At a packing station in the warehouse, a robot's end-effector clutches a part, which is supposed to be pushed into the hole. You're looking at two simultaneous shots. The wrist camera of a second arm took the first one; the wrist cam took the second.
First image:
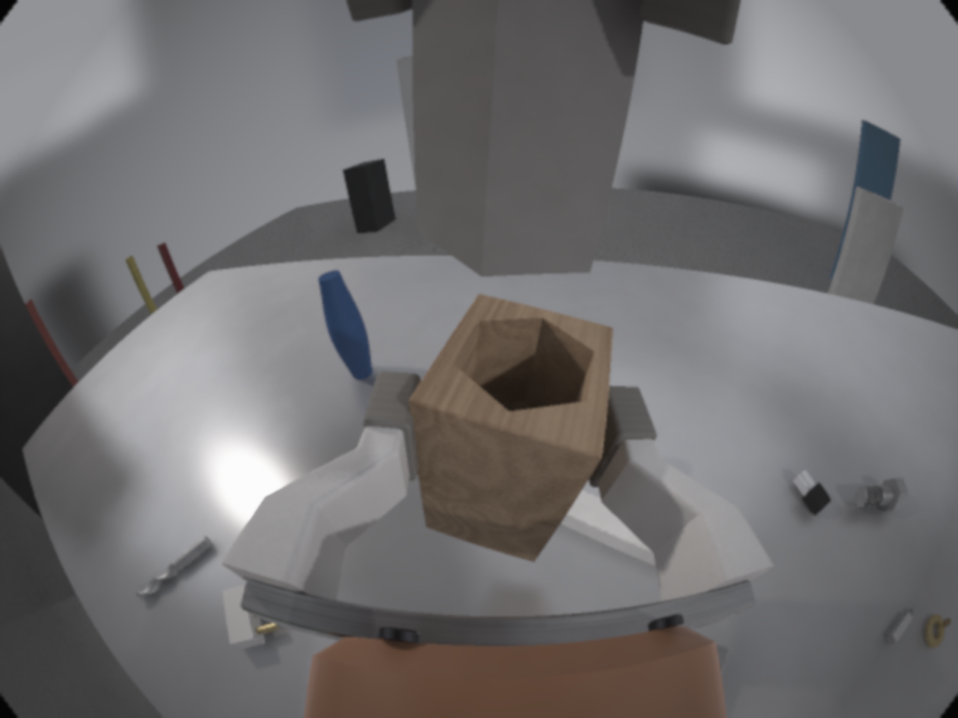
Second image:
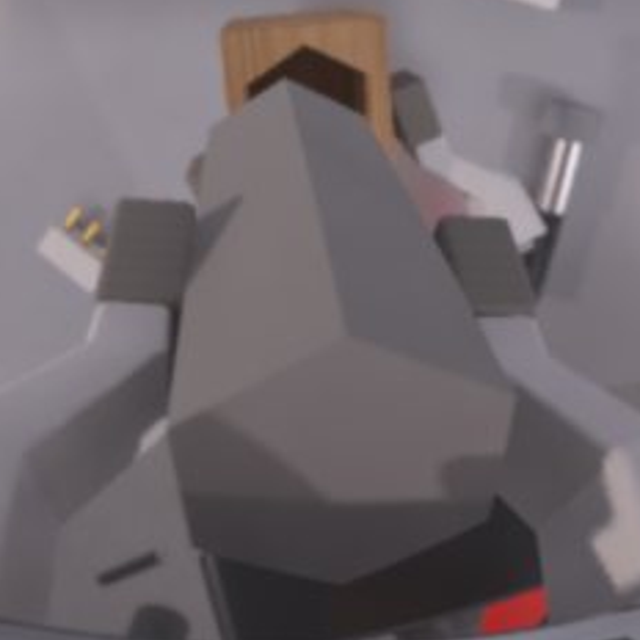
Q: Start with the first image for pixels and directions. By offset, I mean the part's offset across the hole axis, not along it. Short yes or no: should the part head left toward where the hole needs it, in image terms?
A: No
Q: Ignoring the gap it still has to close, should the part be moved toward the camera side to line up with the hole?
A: No
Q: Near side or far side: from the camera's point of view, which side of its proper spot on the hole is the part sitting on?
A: Near side
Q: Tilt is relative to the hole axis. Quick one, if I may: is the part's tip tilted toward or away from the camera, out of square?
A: Away
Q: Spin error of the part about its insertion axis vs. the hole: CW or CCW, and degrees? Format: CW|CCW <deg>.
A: CW 2
